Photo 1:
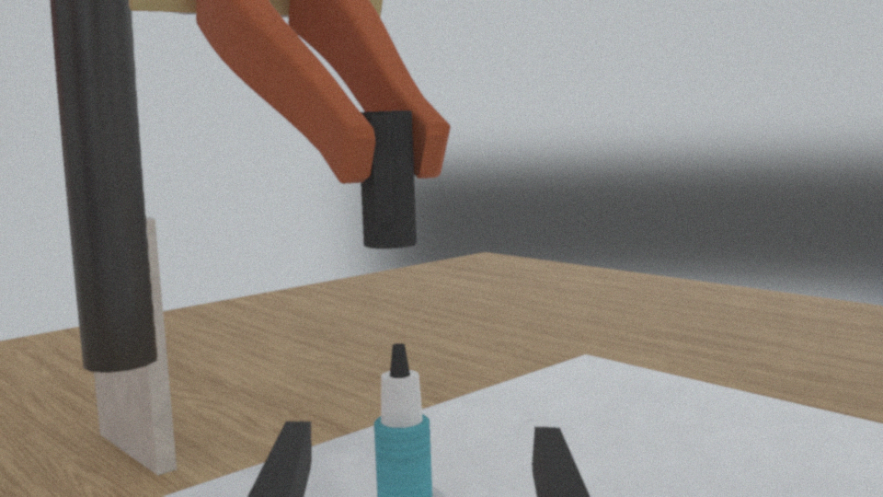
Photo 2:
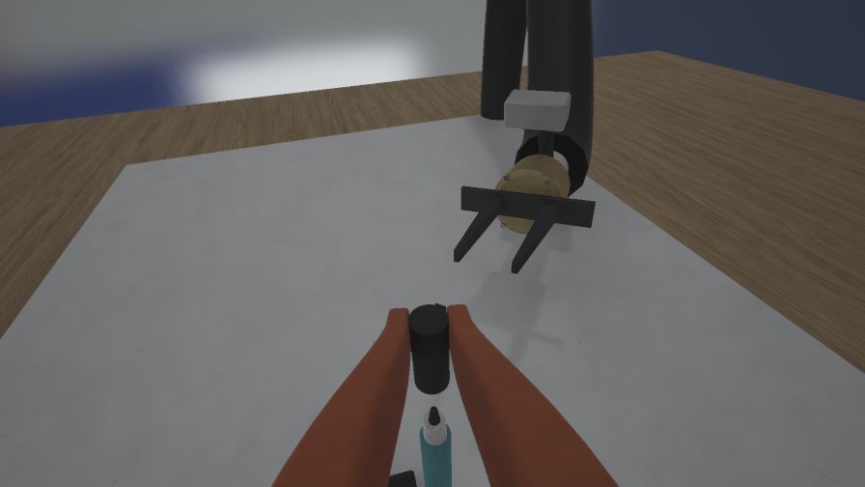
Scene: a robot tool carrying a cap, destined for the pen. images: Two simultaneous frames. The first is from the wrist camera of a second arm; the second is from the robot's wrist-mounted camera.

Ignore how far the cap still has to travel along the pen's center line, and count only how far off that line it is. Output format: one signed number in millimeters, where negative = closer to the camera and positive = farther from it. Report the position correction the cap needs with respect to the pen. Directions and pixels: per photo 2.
2.7

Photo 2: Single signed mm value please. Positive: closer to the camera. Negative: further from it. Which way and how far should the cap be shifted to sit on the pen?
-2.7
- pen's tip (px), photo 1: (398, 344)
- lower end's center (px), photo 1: (390, 244)
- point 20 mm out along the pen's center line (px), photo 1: (395, 271)
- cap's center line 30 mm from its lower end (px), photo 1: (385, 131)
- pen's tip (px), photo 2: (433, 409)
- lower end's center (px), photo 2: (432, 379)
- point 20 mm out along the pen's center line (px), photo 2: (432, 383)
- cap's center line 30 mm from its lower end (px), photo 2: (429, 329)
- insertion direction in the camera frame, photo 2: [0.03, 0.79, 0.61]
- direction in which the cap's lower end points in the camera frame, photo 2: [0.03, 0.79, 0.61]
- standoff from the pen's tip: 26.9 mm
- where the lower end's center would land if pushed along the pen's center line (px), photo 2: (434, 415)
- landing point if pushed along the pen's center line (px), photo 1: (394, 342)
